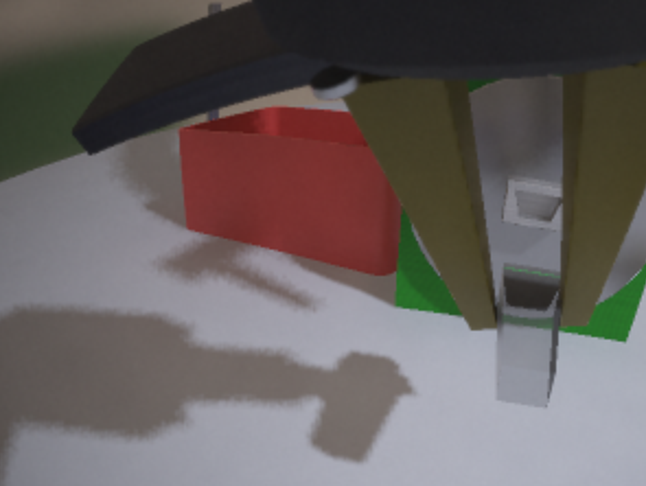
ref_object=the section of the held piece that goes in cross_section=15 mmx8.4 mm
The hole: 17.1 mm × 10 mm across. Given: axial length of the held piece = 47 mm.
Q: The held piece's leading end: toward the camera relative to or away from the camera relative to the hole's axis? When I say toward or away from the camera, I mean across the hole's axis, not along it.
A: Away

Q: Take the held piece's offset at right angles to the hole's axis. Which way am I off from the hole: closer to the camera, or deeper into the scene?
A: Deeper into the scene.

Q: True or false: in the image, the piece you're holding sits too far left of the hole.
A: True

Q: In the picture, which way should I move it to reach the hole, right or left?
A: right
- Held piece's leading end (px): (529, 280)
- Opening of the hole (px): (537, 207)
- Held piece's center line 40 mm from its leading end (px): (526, 364)
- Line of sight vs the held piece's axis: 25°
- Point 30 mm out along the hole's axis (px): (542, 236)

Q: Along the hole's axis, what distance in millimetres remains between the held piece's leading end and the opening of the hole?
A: Unclear at this size: about 40 to 59 mm. A closer look would settle it.
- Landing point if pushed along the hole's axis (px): (524, 220)
